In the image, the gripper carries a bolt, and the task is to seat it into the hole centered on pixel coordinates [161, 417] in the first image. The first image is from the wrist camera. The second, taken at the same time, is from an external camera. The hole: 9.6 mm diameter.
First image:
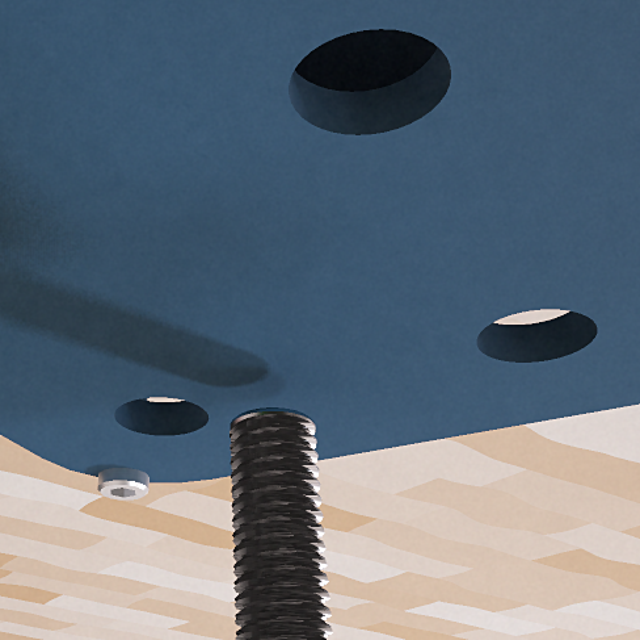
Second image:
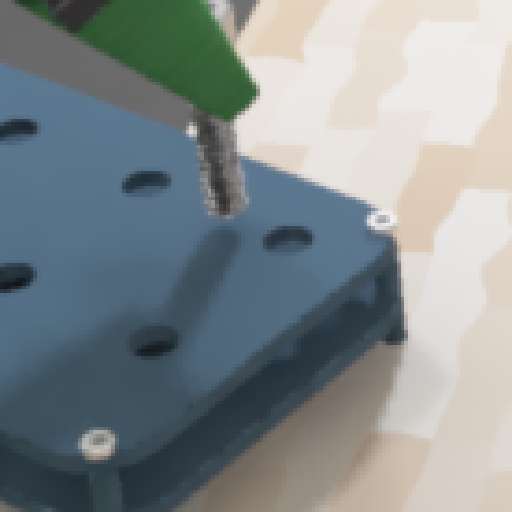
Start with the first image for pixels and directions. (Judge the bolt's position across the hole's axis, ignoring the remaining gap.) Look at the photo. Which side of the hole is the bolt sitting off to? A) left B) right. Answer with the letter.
B
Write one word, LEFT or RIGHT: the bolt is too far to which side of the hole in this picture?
RIGHT
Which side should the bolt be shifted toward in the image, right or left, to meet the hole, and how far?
Left, 10.6 mm
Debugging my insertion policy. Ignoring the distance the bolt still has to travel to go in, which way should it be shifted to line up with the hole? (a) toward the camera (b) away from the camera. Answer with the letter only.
b
